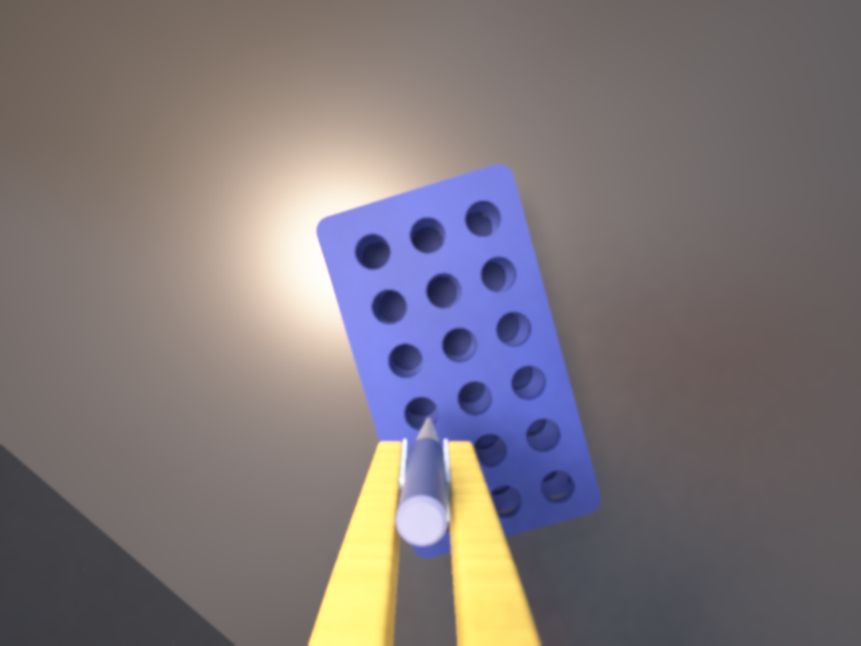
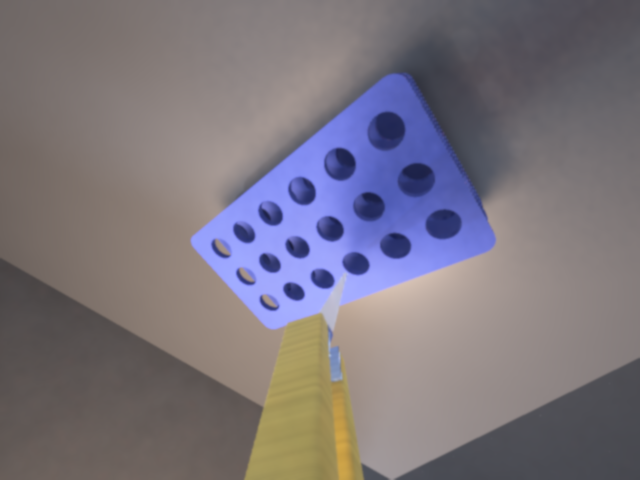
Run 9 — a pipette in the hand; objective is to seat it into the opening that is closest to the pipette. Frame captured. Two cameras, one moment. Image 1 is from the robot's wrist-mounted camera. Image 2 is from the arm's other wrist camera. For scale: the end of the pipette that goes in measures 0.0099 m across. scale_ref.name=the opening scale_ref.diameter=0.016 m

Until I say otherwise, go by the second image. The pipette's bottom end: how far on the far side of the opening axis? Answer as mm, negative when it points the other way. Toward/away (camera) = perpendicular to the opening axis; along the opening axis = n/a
-1.9

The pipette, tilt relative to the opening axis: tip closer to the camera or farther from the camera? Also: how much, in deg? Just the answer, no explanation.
closer, 2°

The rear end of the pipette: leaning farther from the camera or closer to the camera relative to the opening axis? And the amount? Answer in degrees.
farther, 2°

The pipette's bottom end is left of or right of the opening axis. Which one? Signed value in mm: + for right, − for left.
-3.2

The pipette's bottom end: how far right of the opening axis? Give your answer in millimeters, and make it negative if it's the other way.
-3.2
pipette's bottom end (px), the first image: (429, 419)
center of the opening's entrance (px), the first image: (421, 413)
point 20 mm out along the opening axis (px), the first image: (420, 428)
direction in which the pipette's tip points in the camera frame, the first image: [0.03, -0.04, 1.00]
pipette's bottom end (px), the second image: (345, 273)
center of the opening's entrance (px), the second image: (355, 263)
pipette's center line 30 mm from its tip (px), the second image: (328, 314)
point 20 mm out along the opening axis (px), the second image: (347, 285)
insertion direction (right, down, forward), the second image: [0.32, -0.50, 0.80]
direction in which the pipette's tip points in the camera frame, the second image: [0.34, -0.53, 0.78]
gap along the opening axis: 14.2 mm
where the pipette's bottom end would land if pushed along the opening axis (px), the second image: (351, 259)
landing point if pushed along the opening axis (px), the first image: (428, 410)

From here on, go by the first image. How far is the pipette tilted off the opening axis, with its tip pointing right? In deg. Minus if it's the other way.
+1
